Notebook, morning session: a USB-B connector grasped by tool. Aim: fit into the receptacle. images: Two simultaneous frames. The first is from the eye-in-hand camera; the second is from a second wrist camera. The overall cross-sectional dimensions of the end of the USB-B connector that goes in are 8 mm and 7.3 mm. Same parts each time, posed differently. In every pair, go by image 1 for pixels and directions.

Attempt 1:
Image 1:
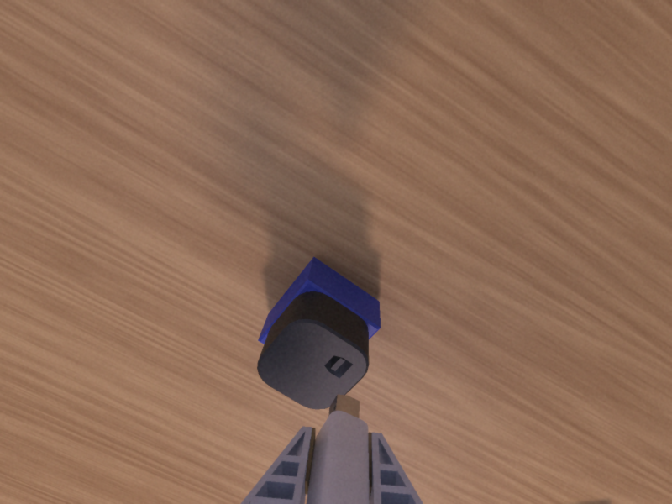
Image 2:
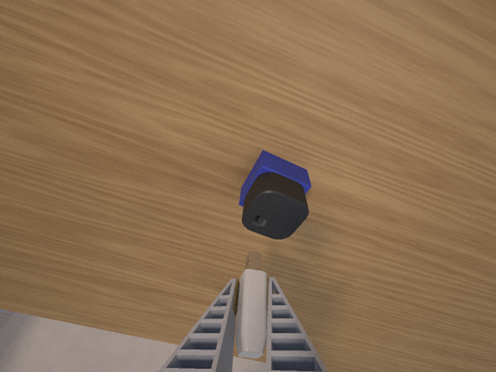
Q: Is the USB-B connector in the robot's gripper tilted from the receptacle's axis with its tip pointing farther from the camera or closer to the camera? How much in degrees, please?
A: farther, 6°
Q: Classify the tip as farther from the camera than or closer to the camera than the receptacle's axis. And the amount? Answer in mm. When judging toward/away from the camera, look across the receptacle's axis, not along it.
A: closer, 4 mm
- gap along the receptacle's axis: 23 mm

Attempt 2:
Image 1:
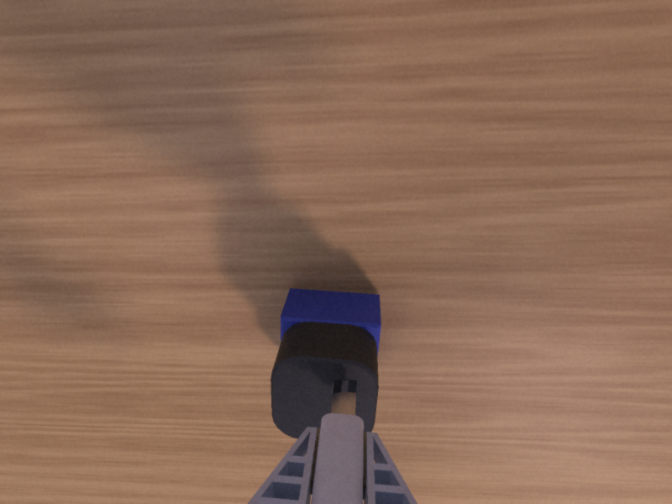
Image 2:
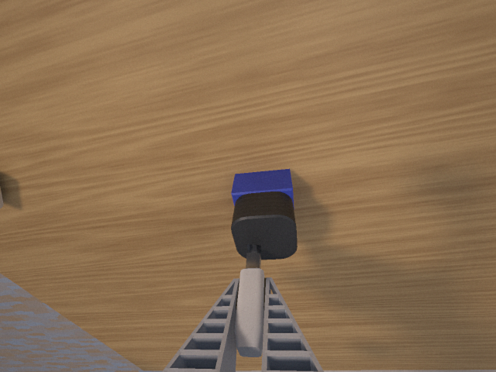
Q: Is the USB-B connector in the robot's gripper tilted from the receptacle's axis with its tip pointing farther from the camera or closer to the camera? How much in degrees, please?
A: 0°
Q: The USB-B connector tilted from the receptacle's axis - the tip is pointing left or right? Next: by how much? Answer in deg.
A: 0°
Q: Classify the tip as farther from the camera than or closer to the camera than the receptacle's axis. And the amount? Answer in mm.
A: 0 mm
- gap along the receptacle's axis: 5 mm
